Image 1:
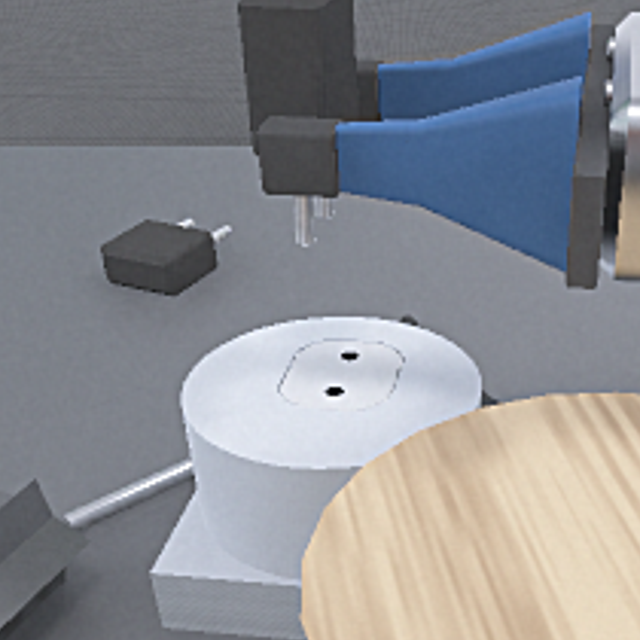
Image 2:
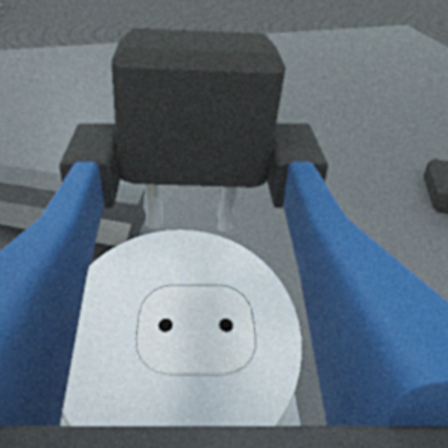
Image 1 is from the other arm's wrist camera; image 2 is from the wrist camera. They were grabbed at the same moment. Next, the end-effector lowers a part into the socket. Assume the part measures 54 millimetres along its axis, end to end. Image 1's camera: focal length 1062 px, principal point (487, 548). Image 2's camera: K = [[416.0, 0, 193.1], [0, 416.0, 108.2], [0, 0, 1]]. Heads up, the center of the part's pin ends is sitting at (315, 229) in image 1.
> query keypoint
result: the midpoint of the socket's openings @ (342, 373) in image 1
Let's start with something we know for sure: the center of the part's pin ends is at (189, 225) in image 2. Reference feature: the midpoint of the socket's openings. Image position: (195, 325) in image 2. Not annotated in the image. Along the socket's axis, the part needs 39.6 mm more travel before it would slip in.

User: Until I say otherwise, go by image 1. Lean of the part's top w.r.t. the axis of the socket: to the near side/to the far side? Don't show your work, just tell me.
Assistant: Far side
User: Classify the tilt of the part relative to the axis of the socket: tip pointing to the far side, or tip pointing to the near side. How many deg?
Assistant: 2° to the near side
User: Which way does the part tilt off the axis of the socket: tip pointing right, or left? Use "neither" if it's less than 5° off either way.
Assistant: neither
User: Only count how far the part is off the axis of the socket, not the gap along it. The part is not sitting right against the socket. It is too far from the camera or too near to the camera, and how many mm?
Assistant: Too near to the camera, by 0.9 mm.
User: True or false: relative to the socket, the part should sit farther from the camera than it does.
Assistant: True
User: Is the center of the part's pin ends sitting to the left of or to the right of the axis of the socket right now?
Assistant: Left
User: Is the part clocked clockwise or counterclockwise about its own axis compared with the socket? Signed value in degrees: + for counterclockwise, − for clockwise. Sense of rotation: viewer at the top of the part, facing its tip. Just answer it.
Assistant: 0
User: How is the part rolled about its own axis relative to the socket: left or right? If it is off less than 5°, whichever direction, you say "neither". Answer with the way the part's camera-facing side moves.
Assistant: neither
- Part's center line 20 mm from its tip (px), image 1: (308, 143)
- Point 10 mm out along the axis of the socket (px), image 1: (339, 338)
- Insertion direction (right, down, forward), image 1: [-0.02, 0.78, 0.63]
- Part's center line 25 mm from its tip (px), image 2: (193, 151)
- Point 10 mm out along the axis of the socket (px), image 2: (195, 305)
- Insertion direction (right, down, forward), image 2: [0.00, 0.86, 0.50]
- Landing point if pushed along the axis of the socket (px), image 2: (190, 314)
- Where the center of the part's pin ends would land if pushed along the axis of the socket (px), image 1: (327, 375)
